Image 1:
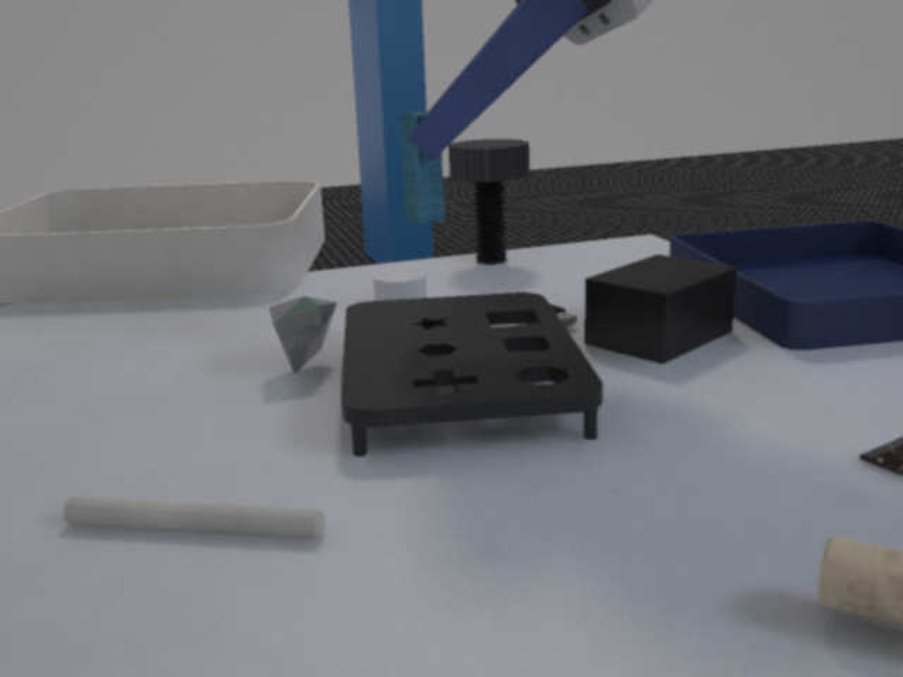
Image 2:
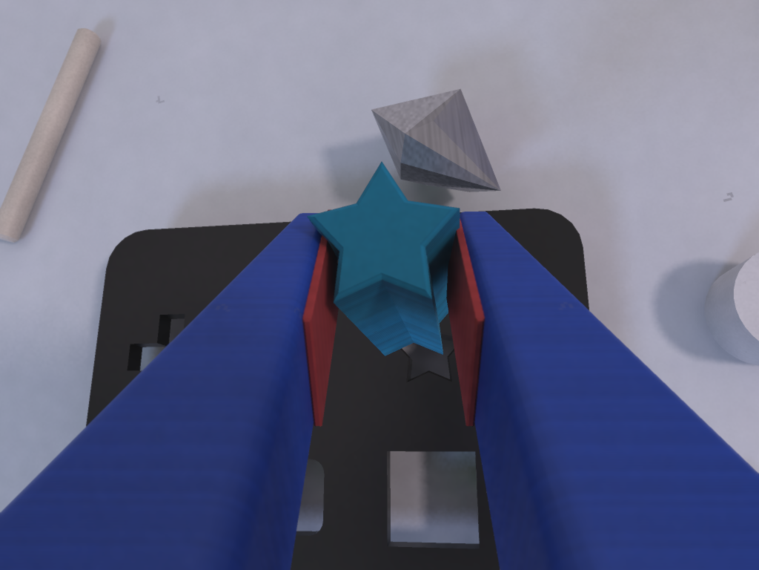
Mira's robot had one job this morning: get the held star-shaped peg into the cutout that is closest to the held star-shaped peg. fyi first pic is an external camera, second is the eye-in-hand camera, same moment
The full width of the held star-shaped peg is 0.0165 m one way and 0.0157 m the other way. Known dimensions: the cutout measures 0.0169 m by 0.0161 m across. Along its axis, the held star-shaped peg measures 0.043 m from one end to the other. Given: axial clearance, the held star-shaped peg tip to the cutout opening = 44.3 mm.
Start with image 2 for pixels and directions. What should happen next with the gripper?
It's lined up and straight, so guide it straight in.

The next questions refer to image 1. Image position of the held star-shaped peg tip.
[426, 221]

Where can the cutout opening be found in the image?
[431, 323]

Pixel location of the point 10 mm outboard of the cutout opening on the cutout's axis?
[430, 300]

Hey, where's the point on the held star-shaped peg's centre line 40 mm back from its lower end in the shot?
[422, 122]

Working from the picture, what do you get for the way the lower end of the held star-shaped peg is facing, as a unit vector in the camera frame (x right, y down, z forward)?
[0.04, 0.95, 0.31]

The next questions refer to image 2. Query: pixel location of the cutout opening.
[428, 350]

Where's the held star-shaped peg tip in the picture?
[413, 316]

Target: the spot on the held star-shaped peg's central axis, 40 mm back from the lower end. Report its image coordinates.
[385, 244]

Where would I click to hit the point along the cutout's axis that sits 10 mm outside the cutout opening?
[425, 345]

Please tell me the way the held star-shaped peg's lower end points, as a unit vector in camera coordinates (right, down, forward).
[0.14, 0.25, 0.96]

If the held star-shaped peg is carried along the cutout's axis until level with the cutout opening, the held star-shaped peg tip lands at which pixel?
[428, 351]

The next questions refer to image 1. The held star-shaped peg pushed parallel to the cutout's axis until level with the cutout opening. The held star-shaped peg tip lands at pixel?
[431, 323]

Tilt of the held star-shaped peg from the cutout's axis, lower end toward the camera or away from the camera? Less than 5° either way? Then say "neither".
neither

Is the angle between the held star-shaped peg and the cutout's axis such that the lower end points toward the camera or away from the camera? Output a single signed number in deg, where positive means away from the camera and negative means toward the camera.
0
